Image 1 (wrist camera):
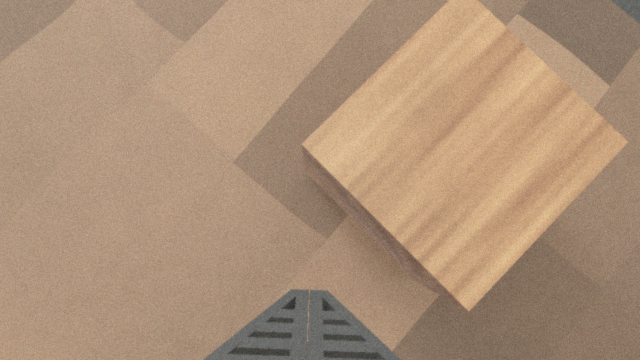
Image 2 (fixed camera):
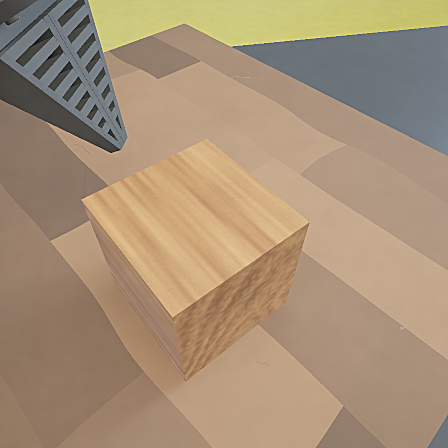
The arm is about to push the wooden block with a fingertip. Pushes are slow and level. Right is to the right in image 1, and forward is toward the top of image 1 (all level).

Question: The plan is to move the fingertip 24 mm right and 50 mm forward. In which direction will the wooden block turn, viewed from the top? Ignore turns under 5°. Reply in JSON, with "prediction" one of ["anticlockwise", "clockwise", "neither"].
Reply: {"prediction": "clockwise"}

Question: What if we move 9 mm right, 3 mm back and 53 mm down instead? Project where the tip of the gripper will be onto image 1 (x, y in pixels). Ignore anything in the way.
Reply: (333, 282)

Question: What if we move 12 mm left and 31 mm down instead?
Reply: (276, 283)

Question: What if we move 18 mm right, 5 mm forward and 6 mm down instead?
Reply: (370, 278)

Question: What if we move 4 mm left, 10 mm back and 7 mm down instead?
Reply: (294, 330)

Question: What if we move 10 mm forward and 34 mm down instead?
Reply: (309, 254)

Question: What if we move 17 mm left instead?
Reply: (246, 299)

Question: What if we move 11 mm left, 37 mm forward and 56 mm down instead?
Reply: (283, 182)
